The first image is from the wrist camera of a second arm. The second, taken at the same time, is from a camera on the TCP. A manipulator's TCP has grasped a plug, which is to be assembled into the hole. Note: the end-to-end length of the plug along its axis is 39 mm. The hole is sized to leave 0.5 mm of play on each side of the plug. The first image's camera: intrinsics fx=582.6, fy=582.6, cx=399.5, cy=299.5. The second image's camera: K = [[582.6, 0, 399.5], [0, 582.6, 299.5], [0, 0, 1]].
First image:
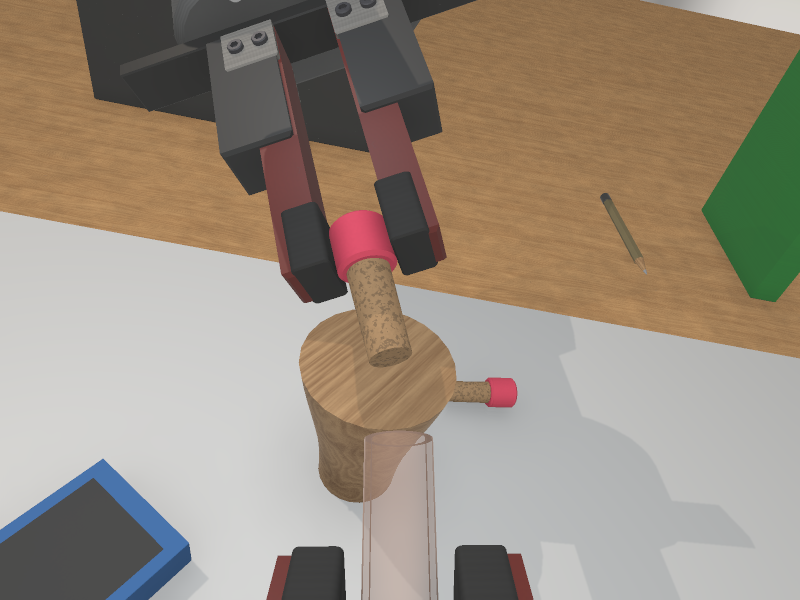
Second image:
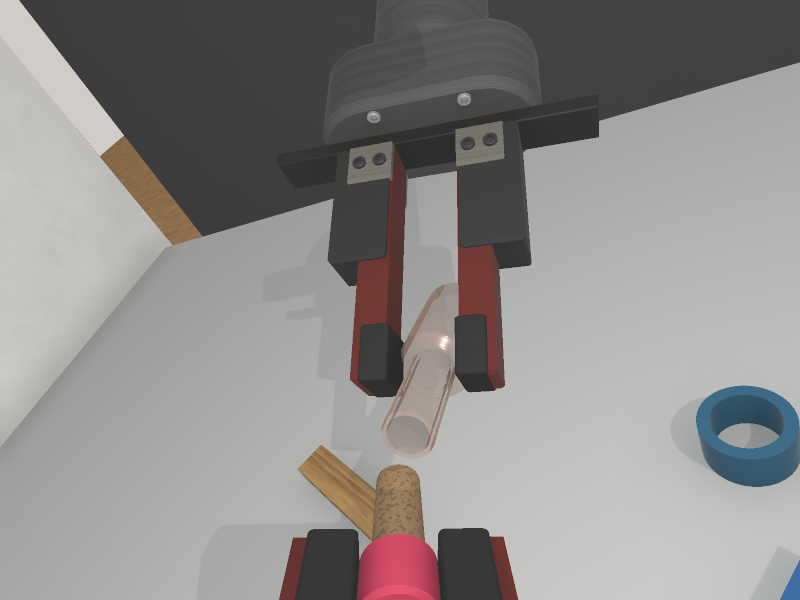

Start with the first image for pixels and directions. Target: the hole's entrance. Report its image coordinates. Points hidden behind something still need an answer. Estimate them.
(398, 439)
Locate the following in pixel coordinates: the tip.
(390, 357)
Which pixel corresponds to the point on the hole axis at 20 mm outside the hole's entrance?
(398, 353)
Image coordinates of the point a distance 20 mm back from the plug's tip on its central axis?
(372, 286)
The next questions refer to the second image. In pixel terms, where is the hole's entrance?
(407, 435)
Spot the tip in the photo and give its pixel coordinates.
(398, 482)
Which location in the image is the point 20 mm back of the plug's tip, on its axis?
(398, 544)
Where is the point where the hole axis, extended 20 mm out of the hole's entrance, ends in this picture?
(390, 481)
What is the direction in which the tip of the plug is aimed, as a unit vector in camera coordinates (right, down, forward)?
[-0.01, -0.35, 0.94]
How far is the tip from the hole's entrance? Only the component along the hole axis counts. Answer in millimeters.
19.4 mm
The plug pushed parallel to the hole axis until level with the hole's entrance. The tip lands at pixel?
(414, 437)
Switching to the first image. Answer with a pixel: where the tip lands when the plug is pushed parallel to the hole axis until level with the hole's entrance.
(390, 440)
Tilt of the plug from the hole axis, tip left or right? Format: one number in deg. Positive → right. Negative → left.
+13
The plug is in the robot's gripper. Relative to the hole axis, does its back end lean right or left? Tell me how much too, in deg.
left, 13°
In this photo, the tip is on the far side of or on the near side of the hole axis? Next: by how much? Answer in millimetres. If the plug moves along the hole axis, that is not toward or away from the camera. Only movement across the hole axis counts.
far side, 0.8 mm
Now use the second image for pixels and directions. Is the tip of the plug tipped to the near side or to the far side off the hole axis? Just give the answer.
far side
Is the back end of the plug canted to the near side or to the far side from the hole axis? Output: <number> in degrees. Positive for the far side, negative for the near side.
-4
